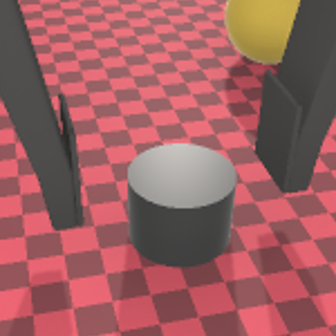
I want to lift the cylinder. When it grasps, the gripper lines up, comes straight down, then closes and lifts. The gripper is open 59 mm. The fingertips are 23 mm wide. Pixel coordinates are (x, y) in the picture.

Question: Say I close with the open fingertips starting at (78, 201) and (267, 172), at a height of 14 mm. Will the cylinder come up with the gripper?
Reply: Yes.
